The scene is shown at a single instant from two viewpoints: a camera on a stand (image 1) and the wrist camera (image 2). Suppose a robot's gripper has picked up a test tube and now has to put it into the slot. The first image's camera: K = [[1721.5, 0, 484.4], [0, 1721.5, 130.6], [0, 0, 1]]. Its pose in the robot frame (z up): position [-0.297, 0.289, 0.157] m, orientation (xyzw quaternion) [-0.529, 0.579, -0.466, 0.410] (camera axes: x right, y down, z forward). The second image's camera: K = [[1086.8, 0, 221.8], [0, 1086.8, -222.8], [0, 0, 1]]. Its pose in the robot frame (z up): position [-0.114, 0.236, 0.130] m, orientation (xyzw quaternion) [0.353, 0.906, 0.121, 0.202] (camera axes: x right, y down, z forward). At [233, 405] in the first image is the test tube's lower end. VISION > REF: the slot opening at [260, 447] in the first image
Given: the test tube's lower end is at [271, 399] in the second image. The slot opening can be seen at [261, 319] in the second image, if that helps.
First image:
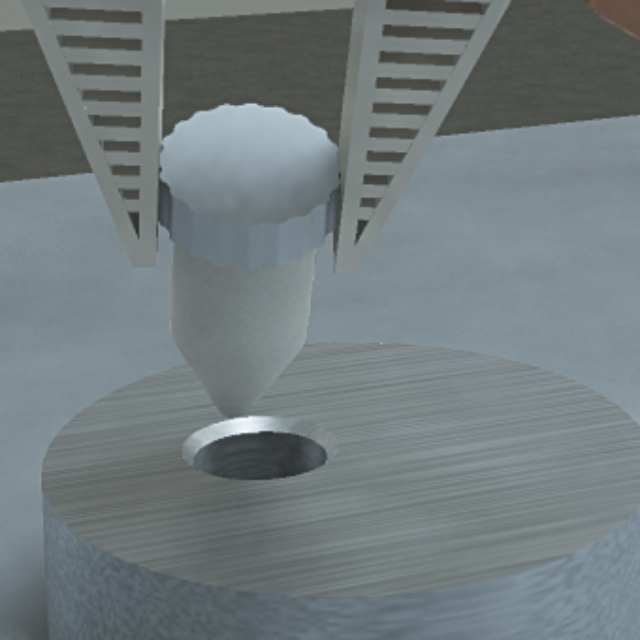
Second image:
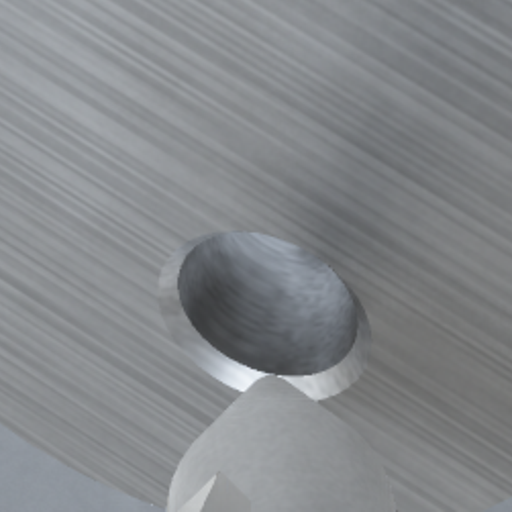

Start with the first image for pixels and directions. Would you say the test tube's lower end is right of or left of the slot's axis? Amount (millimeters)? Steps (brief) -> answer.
Tip at [233, 405], slot at [260, 447]
Gap along the axis ≈ 7.7 mm
Pushed straight in, it lands at [234, 447]
Its miss has a component of 26.0 px left
Scale that way ≈ 5.86 px/mm
Offset = 26.0 / 5.86 = 4.4 mm
=> 4.4 mm left

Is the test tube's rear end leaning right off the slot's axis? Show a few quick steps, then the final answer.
Tip at [233, 405]
50 mm back along its center line: [249, 189]
If it were straight, that would be at [229, 121]
The difference has a component of 19.1 px right
At about 6.37 px/mm, that's 19.1 / 6.37 = 3.0 mm
Its rear end leans asin(3.0 / 50) = 3° that way, so its tip points left
=> Yes

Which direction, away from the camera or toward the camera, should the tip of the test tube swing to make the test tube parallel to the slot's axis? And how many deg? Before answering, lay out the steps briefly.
If it were straight, the test tube would be seen about 68° from end-on
It's seen about 41° from end-on
Its rear end leans 68 - 41 = 27° toward the camera, so its tip points away from the camera
=> 27 degrees toward
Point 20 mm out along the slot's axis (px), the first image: [259, 337]
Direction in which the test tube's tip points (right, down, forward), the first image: [-0.14, 0.76, 0.63]
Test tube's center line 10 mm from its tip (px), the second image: [275, 452]
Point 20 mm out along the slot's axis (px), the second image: [214, 471]
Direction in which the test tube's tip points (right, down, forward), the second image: [0.00, 0.00, 1.00]
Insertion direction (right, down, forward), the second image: [0.28, -0.36, 0.89]
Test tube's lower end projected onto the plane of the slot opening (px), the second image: [286, 344]

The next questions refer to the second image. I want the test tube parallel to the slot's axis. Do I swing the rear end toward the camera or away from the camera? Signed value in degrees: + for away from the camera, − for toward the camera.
+25

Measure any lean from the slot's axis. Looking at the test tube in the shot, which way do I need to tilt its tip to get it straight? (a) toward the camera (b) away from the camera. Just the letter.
a
